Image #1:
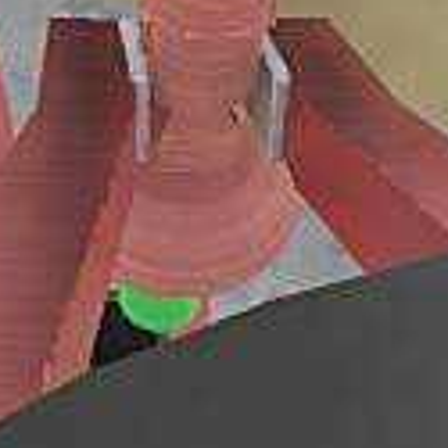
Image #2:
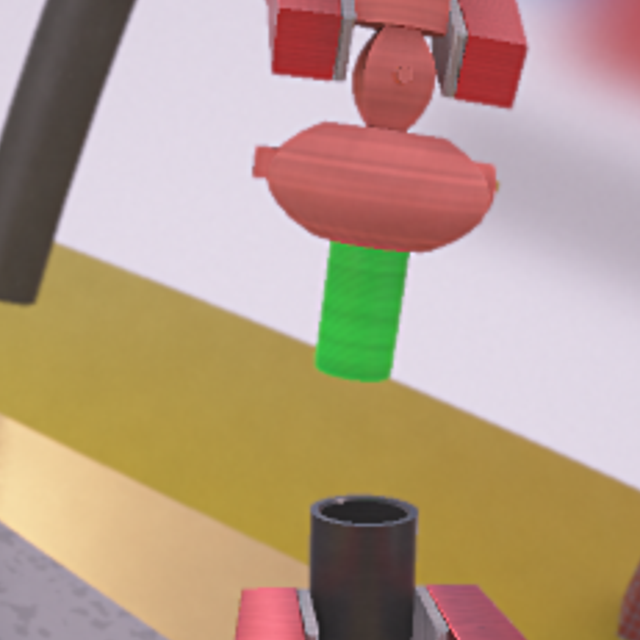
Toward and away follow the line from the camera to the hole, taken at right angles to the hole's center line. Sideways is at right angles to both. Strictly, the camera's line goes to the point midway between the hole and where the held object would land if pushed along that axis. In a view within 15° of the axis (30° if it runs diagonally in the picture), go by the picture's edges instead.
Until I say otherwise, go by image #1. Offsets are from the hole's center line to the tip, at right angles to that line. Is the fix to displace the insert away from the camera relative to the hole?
Yes

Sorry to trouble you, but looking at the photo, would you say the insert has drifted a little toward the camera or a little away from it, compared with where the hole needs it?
toward

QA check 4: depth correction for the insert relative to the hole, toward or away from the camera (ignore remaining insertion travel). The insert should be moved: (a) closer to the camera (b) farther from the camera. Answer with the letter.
b

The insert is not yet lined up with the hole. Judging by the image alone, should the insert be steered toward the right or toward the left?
Toward the left

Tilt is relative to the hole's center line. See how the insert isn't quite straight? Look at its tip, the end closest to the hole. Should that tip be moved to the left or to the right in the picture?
Left

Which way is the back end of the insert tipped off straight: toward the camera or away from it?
The back end is tipped away from the camera.

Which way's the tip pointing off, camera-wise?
Toward the camera.

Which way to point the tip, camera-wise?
Away from the camera.
